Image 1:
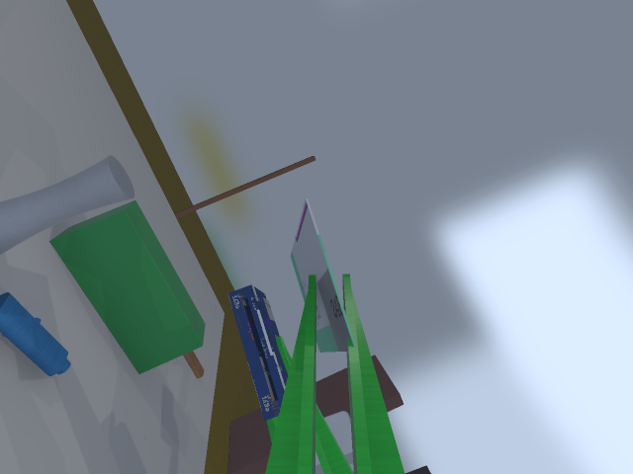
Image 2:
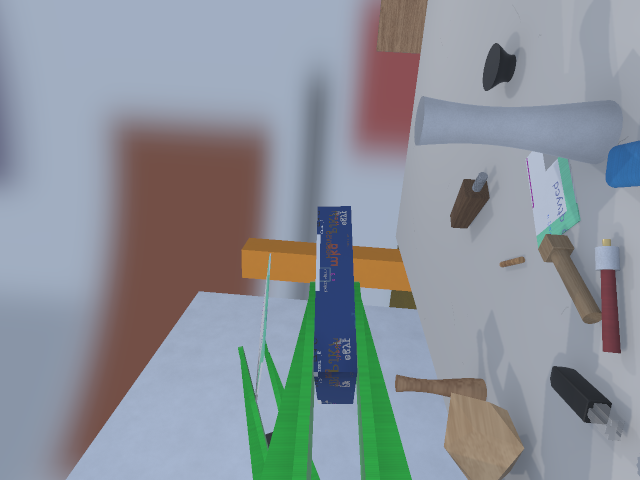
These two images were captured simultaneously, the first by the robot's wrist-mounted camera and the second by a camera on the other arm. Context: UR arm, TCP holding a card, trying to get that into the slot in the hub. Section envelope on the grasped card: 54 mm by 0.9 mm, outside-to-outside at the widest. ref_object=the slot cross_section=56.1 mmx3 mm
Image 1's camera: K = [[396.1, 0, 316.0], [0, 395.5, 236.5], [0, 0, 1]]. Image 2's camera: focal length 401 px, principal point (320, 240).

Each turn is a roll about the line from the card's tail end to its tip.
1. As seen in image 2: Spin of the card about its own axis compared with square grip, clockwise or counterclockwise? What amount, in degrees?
17° clockwise
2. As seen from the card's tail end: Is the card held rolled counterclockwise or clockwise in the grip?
counterclockwise
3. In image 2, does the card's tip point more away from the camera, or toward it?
toward
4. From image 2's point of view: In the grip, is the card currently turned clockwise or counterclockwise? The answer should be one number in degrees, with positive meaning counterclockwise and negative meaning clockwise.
-17
